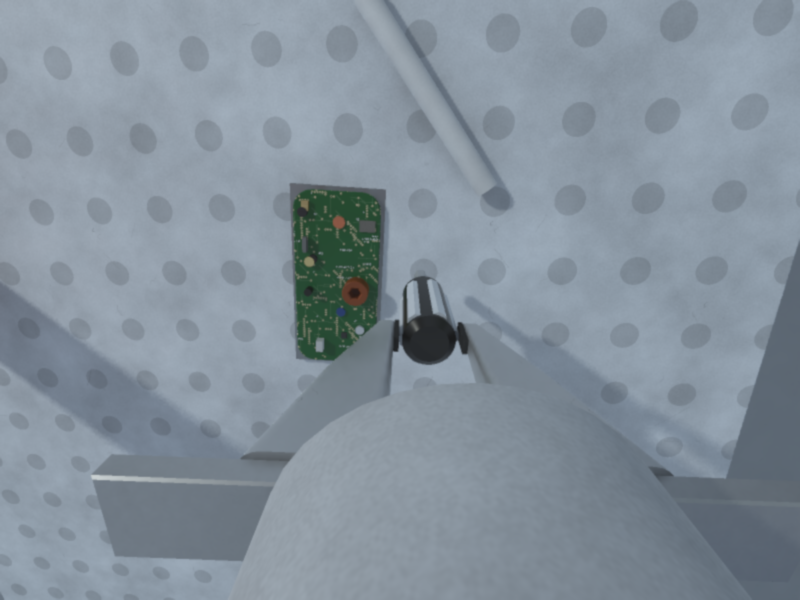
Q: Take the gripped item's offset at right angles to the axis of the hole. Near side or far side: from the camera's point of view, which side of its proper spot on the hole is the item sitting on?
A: Near side
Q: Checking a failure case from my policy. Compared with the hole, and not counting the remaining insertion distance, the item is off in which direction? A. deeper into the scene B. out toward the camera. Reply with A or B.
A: B
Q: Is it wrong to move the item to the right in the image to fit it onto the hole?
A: Yes
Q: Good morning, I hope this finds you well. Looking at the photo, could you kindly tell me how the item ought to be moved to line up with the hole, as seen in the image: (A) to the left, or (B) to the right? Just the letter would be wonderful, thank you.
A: A
